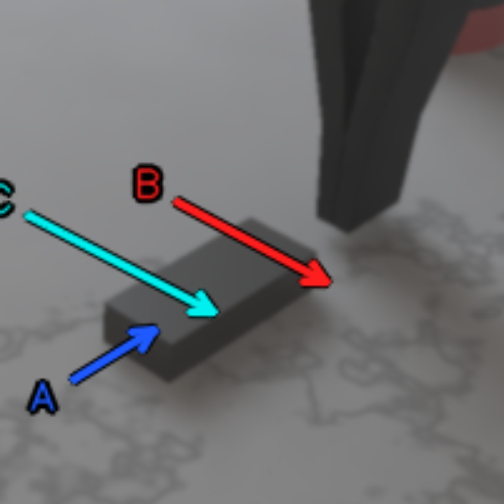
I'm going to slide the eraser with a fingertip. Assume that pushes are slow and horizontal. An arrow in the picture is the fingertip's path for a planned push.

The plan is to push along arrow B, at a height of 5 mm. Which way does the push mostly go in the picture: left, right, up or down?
right

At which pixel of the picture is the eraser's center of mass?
(211, 295)

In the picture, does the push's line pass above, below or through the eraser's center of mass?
Above it

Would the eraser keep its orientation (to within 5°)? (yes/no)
no
